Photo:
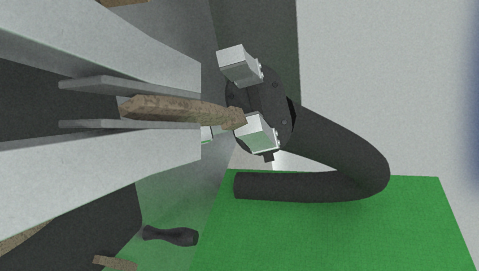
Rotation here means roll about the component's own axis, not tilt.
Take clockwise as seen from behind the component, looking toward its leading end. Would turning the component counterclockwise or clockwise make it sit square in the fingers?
clockwise

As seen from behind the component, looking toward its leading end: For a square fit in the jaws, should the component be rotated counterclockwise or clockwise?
clockwise

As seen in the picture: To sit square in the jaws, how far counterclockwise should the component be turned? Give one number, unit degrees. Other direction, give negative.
-24
